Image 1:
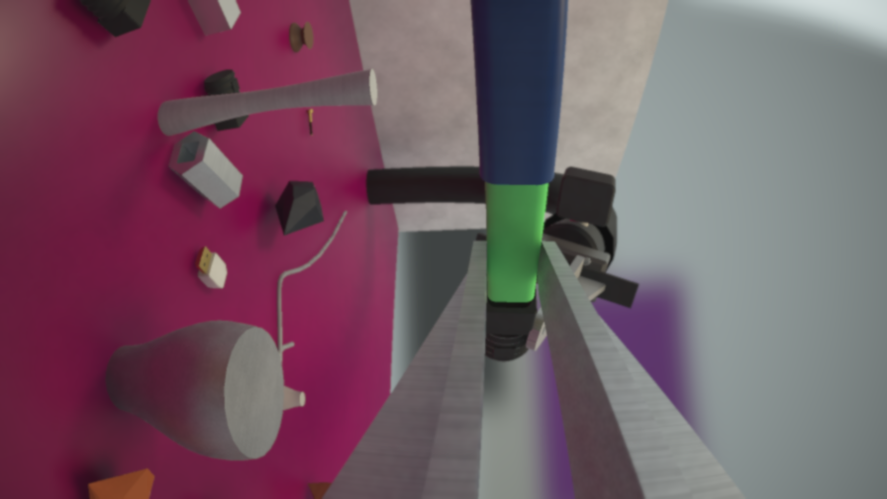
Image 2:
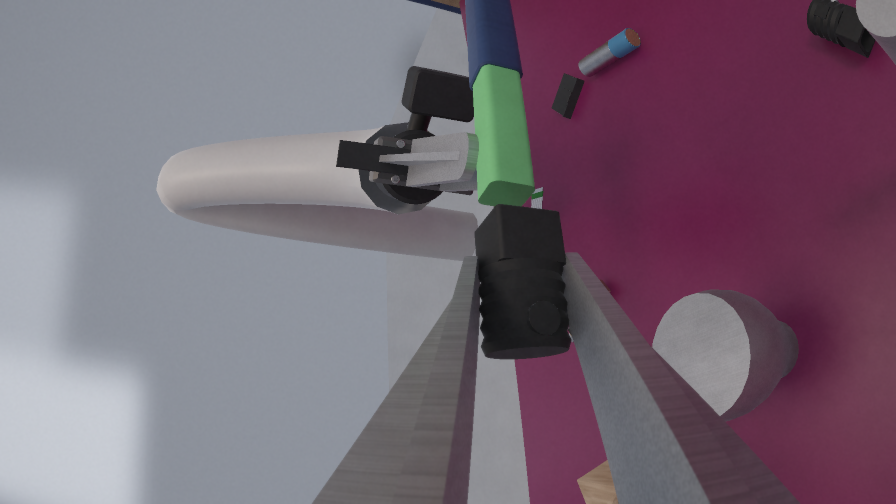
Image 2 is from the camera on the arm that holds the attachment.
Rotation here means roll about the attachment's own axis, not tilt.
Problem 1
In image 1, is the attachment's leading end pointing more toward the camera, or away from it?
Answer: Toward
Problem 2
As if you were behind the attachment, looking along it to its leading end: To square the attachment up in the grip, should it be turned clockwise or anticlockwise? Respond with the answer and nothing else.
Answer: Anticlockwise
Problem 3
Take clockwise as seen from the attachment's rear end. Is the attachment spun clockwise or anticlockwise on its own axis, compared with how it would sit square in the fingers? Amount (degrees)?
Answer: Clockwise, 22°
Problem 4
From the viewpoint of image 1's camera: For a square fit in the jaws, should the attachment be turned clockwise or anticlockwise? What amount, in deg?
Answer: Clockwise, 22°
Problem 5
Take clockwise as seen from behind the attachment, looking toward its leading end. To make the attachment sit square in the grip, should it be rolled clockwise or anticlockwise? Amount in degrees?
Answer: Anticlockwise, 22°
